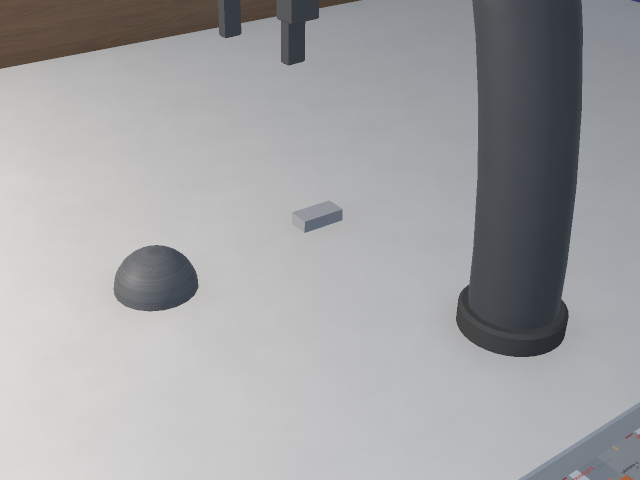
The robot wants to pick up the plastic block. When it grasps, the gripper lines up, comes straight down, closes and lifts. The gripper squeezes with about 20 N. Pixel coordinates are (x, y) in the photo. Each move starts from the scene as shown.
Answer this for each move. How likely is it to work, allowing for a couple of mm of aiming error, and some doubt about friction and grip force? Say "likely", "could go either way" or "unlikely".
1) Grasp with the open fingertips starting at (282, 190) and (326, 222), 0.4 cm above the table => could go either way
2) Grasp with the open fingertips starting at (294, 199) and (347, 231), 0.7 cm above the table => likely
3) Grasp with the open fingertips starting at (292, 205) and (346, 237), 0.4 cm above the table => likely
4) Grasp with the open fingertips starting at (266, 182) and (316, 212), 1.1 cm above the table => unlikely
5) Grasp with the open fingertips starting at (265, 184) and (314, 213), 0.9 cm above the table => unlikely
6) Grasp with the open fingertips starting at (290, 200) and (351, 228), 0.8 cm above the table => likely
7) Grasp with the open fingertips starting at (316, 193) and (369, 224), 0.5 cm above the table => unlikely
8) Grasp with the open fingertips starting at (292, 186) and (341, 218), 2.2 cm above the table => unlikely
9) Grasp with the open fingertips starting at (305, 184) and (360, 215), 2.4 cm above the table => unlikely
